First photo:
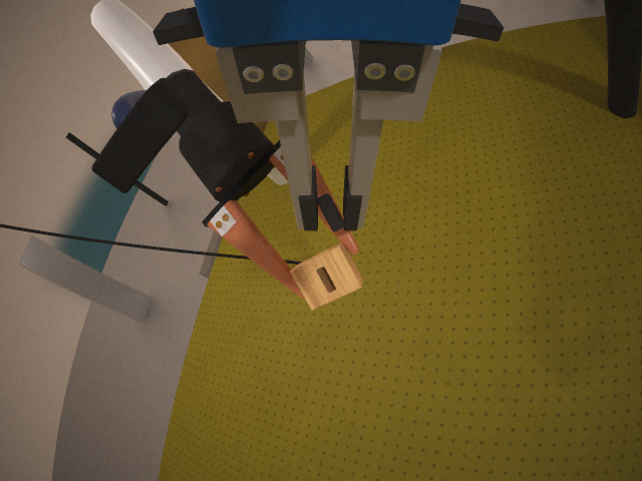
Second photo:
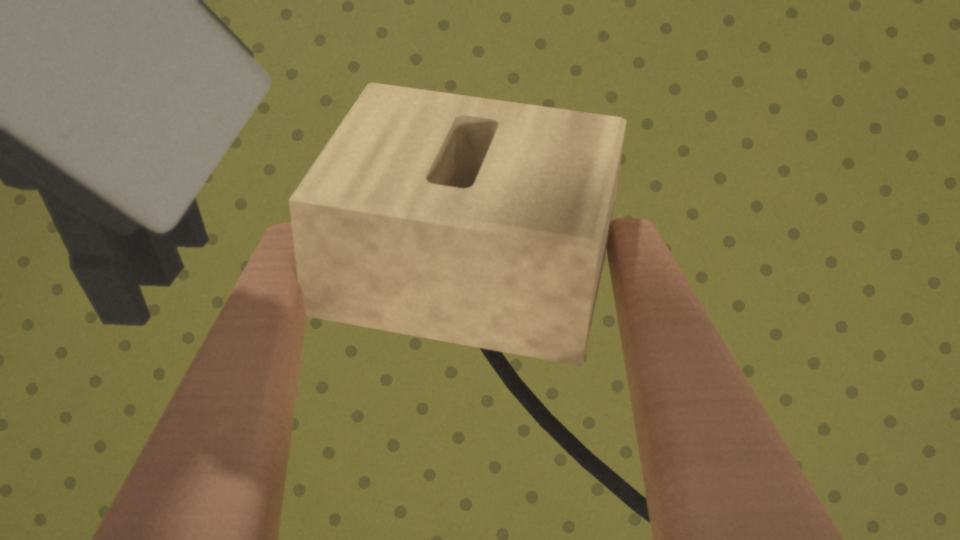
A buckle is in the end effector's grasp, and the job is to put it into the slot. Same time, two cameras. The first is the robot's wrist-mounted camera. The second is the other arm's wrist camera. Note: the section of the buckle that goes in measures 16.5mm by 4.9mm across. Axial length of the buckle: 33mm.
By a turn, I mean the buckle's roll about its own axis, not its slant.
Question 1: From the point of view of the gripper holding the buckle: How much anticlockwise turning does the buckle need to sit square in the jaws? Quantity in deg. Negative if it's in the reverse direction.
-28
